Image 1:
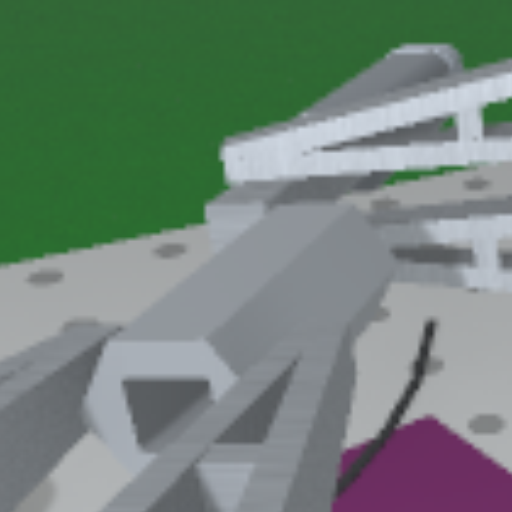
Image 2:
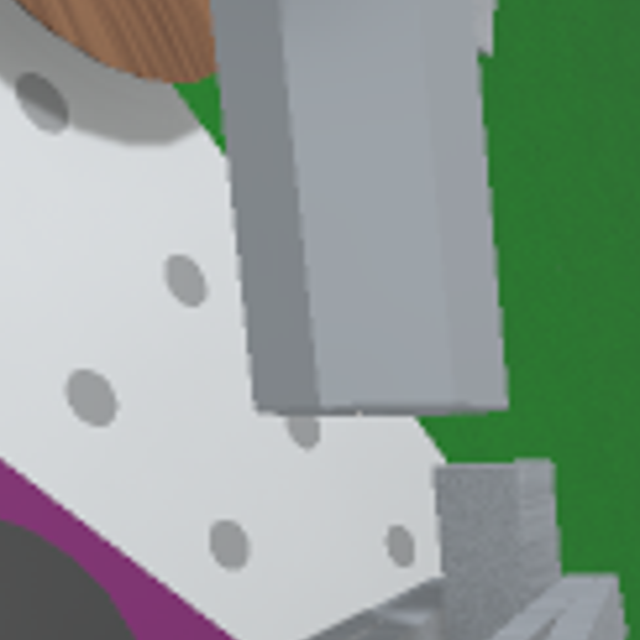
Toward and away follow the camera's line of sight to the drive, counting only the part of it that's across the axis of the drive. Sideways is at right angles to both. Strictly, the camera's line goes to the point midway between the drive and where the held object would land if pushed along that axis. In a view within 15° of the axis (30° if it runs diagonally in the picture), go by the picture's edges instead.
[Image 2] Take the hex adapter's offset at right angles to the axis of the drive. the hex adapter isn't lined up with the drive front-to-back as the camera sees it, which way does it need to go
back, away from the camera

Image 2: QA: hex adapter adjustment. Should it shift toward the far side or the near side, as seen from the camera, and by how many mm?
Far side, 8.0 mm

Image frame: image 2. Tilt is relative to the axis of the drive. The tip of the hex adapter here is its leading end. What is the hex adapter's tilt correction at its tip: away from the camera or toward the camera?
The tip needs 3° away from the camera.

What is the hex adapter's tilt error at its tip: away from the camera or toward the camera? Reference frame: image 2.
The tip is off by 3° toward the camera.

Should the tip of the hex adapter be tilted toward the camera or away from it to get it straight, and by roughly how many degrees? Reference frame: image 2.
Away from the camera, 3°

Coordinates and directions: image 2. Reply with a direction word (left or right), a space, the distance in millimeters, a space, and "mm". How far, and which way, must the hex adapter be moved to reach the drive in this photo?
right 6.4 mm
